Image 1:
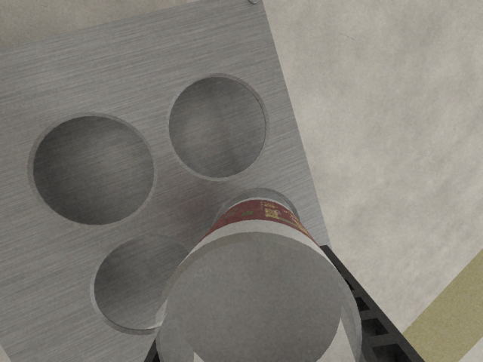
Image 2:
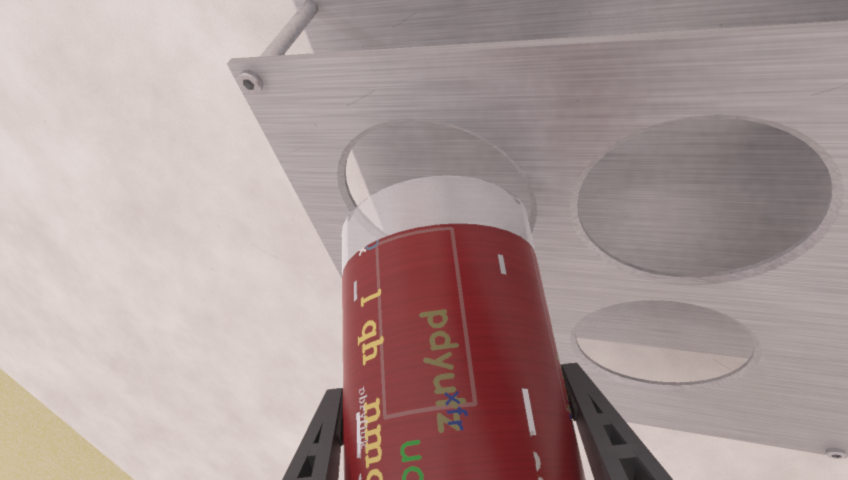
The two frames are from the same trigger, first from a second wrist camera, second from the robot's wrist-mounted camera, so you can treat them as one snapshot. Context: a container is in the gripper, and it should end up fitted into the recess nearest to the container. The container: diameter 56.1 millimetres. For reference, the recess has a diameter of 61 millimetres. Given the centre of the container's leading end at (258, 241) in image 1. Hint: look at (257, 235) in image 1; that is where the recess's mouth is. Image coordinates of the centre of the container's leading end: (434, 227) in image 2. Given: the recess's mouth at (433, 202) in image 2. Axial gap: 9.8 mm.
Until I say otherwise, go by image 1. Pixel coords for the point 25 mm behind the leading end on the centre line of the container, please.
(258, 252)

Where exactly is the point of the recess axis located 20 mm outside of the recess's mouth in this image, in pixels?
(268, 246)

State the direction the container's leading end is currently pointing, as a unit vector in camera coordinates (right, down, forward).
[0.07, -0.03, 1.00]

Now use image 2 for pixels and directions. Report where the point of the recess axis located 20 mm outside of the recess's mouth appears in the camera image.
(416, 250)

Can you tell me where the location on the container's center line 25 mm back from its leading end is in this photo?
(442, 302)

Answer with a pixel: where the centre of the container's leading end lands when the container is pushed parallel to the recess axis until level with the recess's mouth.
(441, 204)

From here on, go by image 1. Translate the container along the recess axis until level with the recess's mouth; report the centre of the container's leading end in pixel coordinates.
(253, 236)

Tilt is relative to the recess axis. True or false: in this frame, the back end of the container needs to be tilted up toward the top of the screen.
False

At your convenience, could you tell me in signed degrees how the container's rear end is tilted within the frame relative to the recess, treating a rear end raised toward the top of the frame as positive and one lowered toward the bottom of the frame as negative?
+6°

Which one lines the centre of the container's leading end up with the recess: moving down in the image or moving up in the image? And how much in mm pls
0 mm

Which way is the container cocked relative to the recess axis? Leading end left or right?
Right

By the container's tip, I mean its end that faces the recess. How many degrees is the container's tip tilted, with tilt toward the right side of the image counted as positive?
21°
